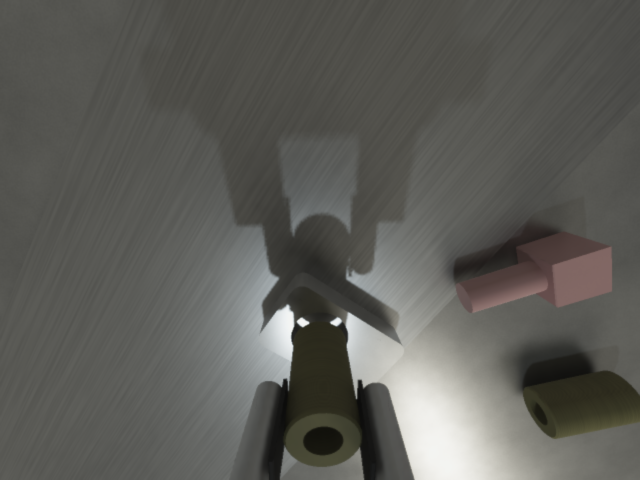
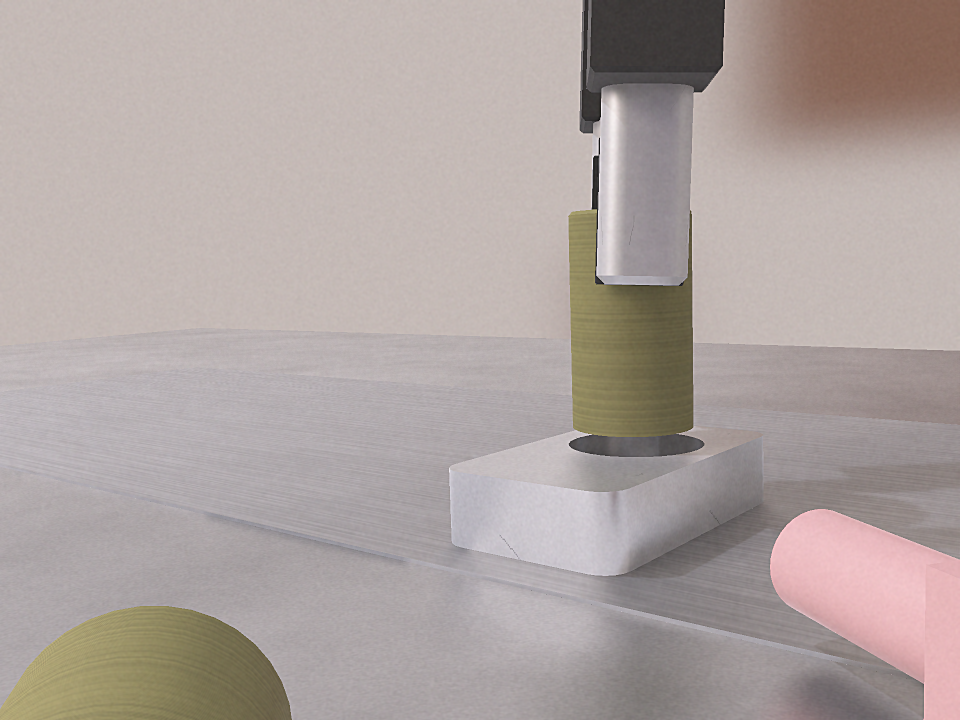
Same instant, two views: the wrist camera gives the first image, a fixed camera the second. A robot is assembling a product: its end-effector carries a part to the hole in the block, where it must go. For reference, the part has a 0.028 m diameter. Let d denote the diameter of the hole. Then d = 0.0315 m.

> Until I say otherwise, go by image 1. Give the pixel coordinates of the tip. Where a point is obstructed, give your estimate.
[319, 343]
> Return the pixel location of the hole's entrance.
[319, 337]
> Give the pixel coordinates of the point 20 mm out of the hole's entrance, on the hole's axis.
[320, 365]
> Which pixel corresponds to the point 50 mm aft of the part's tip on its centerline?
[323, 440]
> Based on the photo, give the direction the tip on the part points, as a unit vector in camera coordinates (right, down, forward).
[-0.03, -0.31, 0.95]
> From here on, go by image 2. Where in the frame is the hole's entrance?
[635, 443]
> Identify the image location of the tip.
[632, 425]
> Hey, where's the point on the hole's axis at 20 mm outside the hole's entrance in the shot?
[634, 358]
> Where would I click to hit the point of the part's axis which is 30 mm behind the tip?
[630, 297]
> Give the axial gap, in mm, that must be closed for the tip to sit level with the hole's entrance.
4.2 mm
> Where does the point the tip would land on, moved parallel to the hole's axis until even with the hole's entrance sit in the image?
[632, 443]
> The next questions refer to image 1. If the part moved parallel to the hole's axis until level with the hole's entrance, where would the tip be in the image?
[319, 338]
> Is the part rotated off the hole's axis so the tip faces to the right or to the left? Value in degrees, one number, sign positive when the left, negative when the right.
0
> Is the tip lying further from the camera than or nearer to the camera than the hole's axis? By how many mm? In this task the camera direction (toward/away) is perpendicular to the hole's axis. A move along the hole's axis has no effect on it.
Further, 0.7 mm
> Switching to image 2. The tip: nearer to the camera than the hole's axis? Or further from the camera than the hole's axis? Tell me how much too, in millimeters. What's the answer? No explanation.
0.0 mm
